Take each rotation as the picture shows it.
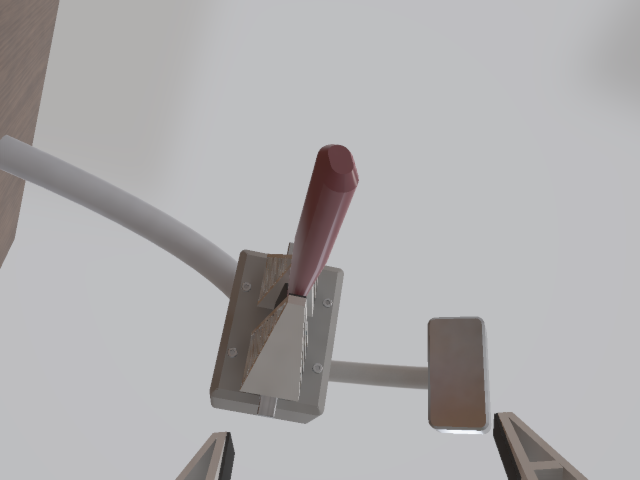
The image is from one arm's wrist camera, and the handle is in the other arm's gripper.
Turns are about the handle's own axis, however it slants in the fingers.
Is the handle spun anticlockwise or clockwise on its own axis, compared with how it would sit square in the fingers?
Anticlockwise
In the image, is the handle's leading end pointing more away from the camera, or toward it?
Toward
